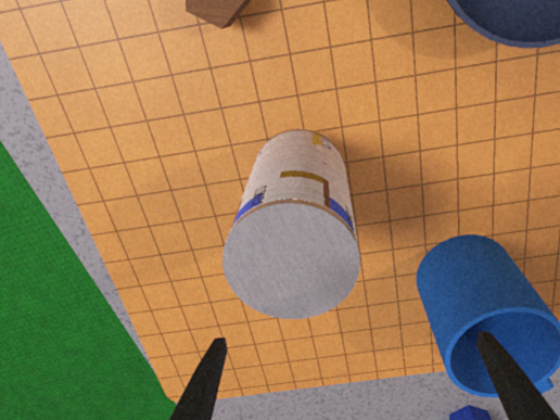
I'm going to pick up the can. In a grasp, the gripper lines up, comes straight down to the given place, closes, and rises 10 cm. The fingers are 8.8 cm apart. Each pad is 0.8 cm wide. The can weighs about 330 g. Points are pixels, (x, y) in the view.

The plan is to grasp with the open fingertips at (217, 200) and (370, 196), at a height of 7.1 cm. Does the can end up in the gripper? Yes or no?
Yes
